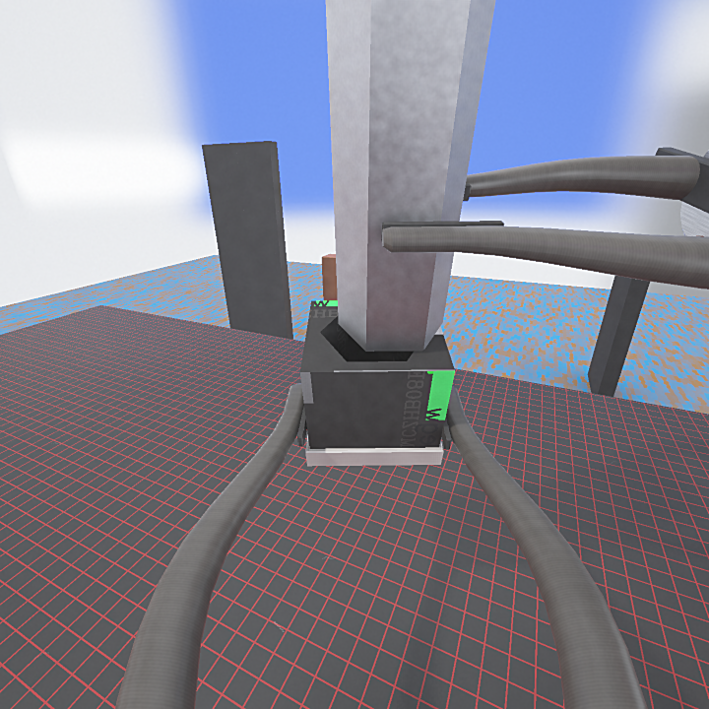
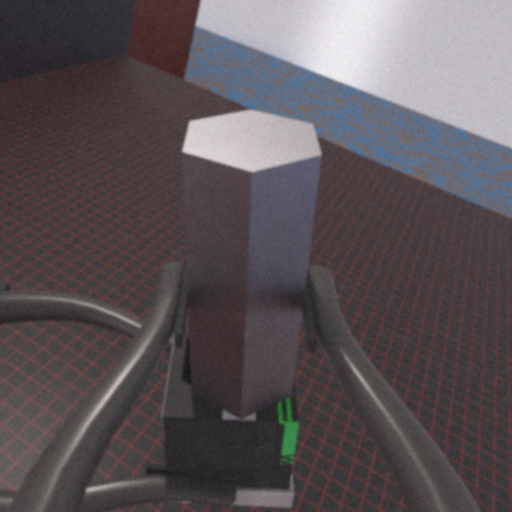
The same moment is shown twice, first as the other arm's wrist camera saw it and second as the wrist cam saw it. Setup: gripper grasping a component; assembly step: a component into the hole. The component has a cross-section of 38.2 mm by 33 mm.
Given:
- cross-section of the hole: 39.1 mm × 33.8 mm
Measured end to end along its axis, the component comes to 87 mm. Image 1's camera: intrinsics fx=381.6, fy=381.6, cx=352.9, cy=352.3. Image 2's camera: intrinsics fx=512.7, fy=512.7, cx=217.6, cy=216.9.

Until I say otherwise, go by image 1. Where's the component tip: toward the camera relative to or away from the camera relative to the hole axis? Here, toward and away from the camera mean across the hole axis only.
Away

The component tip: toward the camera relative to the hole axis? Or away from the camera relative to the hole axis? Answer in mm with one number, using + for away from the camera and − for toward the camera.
4

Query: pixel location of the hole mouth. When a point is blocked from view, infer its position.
(374, 331)

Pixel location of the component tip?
(390, 323)

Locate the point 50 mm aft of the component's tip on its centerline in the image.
(399, 176)

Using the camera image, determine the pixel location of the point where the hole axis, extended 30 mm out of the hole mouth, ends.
(376, 252)

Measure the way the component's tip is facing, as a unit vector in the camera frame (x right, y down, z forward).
[0.01, 0.78, 0.62]

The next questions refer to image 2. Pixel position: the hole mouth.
(231, 359)

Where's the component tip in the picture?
(241, 371)

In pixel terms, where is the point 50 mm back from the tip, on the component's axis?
(246, 255)

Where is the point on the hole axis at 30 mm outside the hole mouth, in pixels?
(232, 295)

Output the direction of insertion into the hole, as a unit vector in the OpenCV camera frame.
[0.00, 0.84, 0.54]

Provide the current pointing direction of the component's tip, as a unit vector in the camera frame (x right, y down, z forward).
[0.00, 0.84, 0.54]

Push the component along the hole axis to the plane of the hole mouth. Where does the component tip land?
(241, 373)

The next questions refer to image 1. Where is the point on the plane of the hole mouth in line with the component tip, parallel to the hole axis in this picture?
(390, 325)
